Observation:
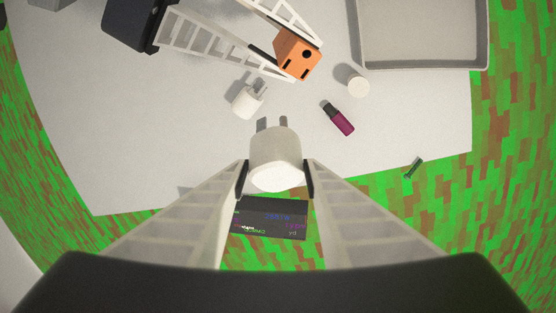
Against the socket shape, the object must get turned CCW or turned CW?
CCW
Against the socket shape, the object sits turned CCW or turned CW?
CW
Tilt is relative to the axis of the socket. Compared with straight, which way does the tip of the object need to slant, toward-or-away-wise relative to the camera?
Away from the camera
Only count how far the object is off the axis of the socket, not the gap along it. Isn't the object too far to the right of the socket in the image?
No
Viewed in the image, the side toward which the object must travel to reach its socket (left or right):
Right
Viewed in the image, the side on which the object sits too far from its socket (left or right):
Left
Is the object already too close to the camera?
No
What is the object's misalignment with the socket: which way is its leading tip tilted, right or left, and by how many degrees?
Right, 7 degrees
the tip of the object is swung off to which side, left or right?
right
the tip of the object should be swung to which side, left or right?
left
